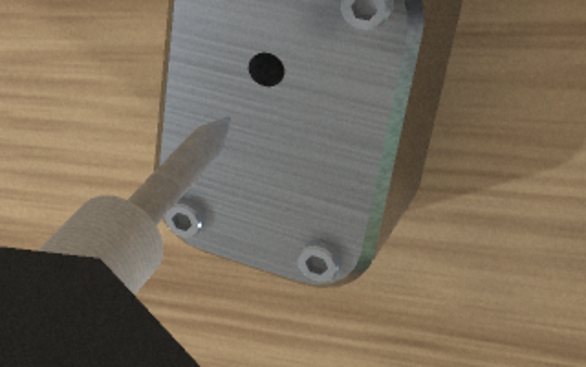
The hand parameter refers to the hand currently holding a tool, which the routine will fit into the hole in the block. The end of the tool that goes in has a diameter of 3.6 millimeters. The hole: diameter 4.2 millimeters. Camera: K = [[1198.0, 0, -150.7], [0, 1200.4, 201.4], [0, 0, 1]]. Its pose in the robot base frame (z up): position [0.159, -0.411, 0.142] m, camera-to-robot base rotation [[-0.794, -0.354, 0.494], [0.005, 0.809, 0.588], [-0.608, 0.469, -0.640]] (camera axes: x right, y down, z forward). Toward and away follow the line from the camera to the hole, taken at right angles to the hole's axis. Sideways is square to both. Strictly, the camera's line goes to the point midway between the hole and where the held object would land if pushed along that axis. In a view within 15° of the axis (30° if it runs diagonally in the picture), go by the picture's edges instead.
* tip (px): x=228, y=118
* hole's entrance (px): x=266, y=69
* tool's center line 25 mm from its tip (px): x=121, y=233
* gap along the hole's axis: 12.2 mm
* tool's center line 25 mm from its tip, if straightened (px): x=120, y=232
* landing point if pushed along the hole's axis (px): x=272, y=73
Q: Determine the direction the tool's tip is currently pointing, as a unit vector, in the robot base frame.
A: [0.01, 0.00, -1.00]
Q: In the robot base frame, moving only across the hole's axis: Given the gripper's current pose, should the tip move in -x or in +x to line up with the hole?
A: +x
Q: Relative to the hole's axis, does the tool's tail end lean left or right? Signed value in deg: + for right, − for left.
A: 0
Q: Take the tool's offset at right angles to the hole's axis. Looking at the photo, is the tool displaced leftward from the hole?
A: No
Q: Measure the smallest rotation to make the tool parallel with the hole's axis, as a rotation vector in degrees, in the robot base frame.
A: [0, 0, 0]
